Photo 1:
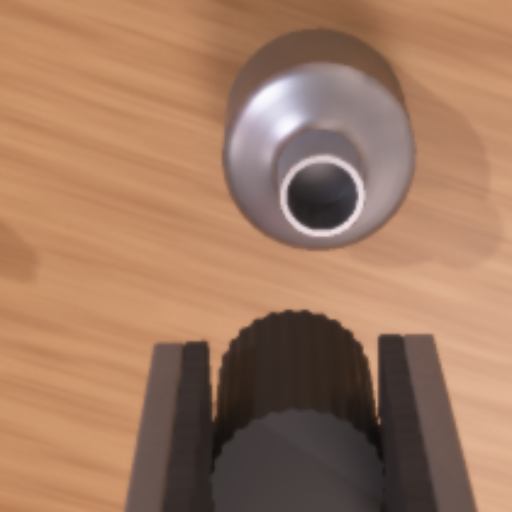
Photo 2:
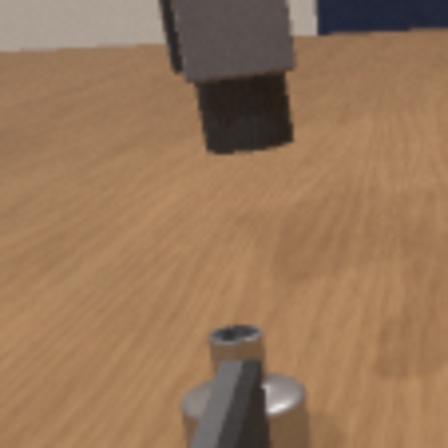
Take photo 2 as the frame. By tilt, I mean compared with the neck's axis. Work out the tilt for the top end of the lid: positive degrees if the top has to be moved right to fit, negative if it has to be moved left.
+3°
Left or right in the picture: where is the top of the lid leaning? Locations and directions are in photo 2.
Left
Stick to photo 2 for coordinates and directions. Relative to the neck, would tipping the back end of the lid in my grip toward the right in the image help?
Yes
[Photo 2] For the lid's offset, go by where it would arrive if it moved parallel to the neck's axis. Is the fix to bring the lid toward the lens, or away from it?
Away from the lens, 3 mm.
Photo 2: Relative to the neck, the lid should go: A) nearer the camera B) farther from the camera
B
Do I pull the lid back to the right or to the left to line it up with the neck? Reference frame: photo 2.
left
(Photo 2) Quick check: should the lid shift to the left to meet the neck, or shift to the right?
It should shift to the left.
